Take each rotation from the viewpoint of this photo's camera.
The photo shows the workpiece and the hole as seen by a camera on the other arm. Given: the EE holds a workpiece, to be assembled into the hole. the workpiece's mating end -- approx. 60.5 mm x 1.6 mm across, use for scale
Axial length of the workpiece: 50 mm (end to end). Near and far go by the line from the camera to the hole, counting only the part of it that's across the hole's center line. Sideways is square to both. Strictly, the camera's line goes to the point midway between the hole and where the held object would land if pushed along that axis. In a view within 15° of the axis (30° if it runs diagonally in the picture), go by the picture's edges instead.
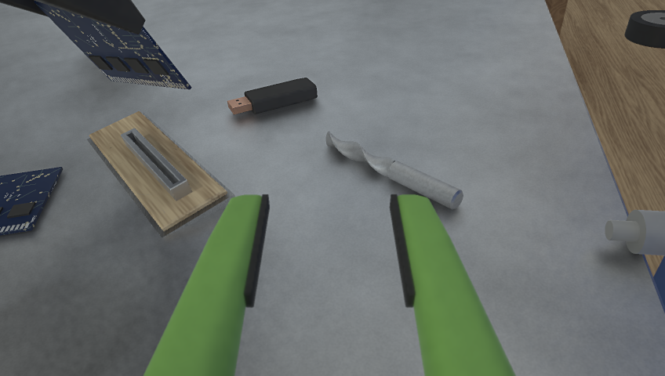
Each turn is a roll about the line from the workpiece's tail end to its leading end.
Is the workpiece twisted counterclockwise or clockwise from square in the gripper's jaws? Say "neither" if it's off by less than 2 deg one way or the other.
Counterclockwise
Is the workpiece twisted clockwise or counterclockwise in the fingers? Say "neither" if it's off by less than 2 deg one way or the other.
Counterclockwise
